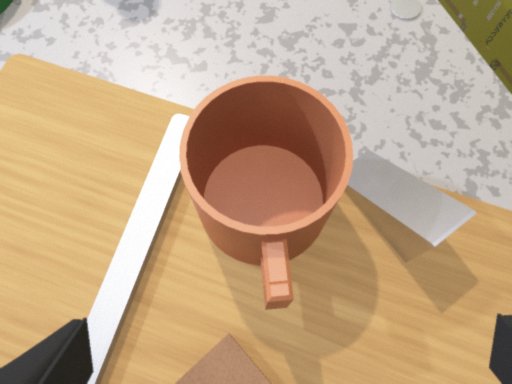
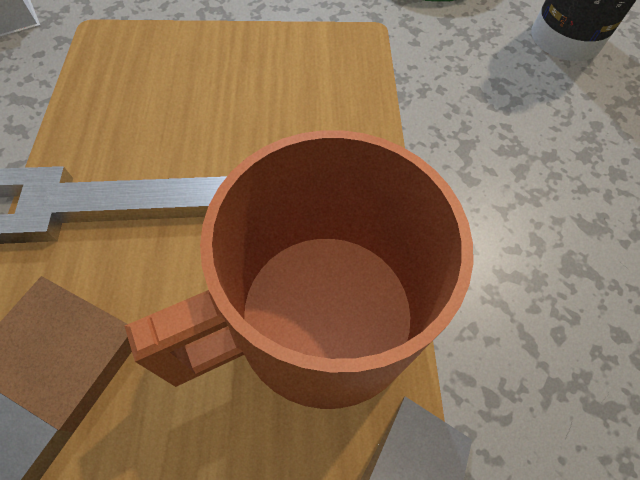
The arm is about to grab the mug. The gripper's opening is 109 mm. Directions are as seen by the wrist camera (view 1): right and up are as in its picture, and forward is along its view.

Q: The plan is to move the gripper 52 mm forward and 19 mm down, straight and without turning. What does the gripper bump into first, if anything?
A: Nothing
